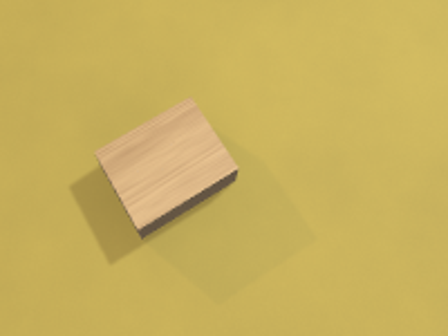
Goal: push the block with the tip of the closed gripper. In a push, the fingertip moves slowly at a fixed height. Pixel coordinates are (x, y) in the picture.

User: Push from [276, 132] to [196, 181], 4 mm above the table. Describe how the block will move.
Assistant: It slides, and turns clockwise by about 25° (seen from above).

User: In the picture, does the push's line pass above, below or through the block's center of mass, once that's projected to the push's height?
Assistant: Below it

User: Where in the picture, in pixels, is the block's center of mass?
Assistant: [166, 166]
